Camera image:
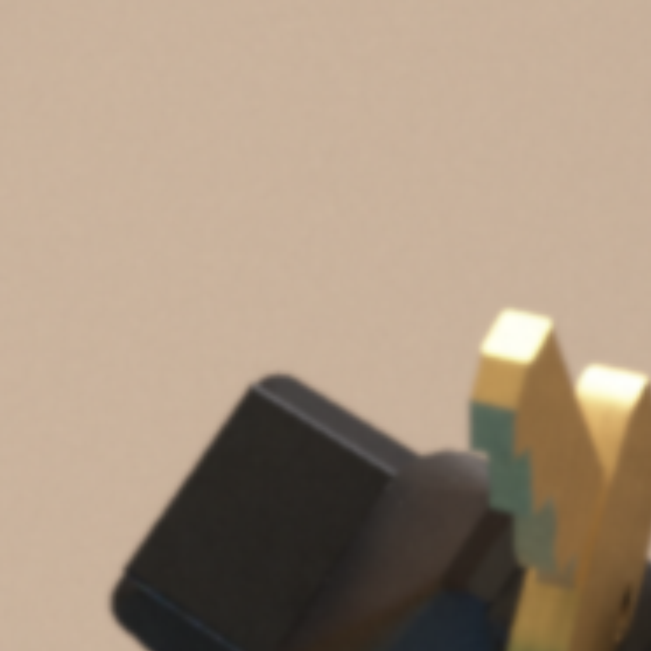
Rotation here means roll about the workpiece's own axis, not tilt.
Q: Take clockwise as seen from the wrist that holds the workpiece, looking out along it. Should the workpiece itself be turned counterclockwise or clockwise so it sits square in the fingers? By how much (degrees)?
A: 19° counterclockwise

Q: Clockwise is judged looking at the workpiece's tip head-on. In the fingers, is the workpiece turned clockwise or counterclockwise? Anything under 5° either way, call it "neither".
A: counterclockwise

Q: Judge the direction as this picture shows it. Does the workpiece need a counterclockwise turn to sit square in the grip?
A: no
